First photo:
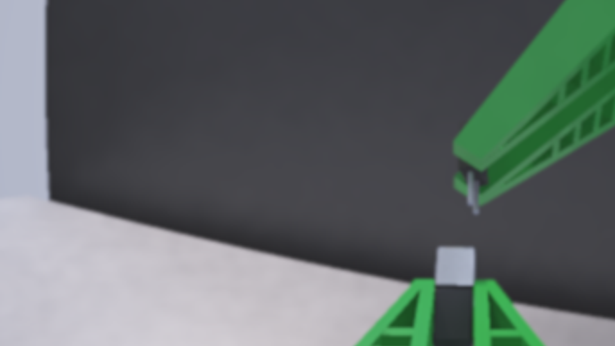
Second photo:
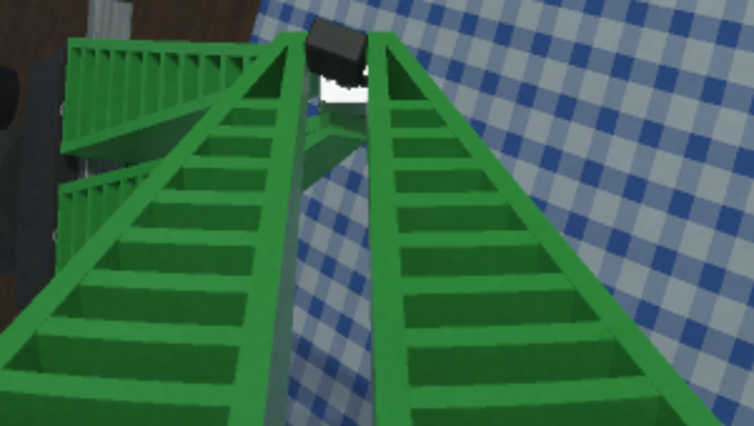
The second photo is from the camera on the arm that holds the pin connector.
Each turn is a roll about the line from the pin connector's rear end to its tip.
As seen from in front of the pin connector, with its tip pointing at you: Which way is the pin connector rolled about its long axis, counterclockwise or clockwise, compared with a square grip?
counterclockwise
